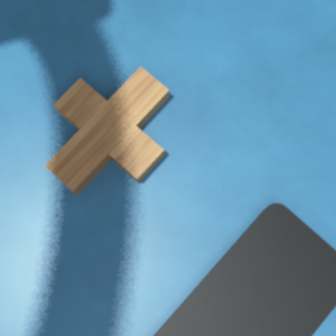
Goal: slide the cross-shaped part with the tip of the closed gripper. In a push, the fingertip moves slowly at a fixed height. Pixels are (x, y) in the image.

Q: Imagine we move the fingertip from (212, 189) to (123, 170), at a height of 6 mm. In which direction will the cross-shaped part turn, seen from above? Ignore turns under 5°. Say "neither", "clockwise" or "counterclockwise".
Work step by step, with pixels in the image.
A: In the image, it goes mostly left.
The center of mass is at (109, 130).
The push's line passes below the center of mass.
Pushing left, below the center of mass, turns it clockwise.
Answer: clockwise
